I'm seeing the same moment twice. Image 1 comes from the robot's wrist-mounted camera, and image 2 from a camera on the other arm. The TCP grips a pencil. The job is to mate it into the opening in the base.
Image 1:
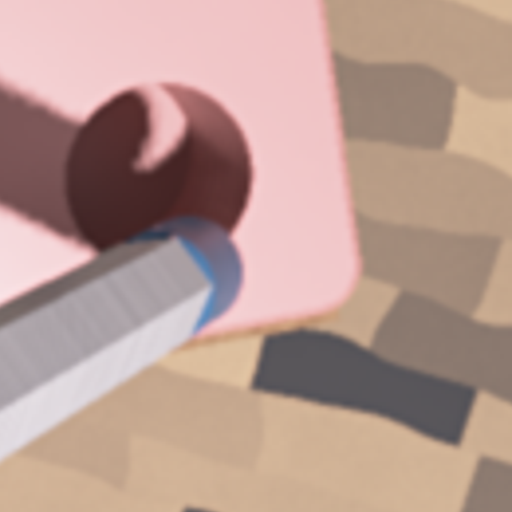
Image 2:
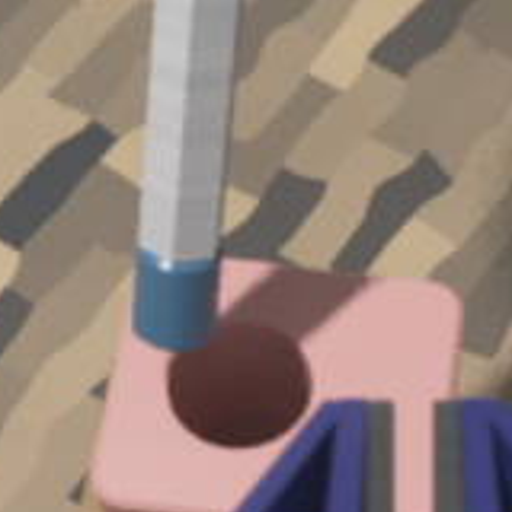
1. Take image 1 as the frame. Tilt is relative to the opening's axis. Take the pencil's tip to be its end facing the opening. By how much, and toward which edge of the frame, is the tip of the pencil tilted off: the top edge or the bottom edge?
2° toward the top edge
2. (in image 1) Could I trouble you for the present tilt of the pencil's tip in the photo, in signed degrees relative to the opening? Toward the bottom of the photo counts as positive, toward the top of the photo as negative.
-2°
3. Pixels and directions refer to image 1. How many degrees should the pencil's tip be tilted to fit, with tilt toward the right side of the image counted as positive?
-28°
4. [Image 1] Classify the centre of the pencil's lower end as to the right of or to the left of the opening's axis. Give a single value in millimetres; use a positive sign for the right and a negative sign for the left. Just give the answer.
1
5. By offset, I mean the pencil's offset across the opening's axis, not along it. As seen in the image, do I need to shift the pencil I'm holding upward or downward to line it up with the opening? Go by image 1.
upward
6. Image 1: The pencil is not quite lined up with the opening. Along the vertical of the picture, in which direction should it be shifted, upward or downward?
Upward
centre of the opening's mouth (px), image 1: (159, 177)
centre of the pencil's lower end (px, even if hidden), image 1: (191, 270)
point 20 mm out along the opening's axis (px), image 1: (209, 197)
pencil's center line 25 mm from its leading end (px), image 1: (118, 311)
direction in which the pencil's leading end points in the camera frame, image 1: [0.42, -0.18, 0.89]
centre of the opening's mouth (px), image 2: (240, 384)
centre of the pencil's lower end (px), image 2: (173, 333)
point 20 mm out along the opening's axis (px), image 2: (231, 303)
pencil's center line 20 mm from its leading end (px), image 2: (184, 190)
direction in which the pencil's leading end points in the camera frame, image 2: [-0.13, 0.83, 0.55]
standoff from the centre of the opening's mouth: 10 mm
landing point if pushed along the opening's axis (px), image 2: (179, 374)
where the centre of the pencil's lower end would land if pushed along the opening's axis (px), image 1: (166, 257)
